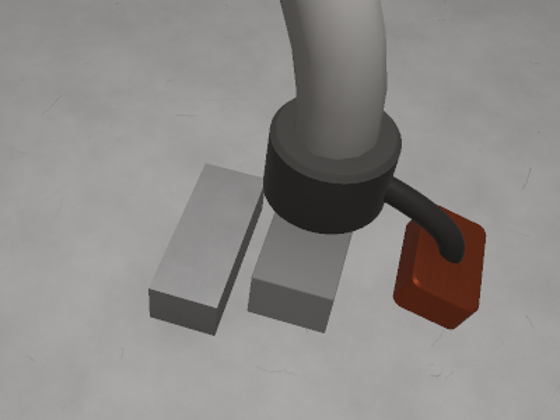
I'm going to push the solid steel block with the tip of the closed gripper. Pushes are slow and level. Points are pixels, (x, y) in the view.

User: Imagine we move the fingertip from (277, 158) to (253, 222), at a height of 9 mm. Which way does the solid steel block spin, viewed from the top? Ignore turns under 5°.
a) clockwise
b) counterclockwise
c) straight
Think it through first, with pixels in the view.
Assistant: In the view, it goes mostly down.
The center of mass is at (209, 245). Projected to the push's height, it's at (209, 251).
The push's line passes right of the center of mass.
Pushing down, right of the center of mass, turns it clockwise.
Answer: a
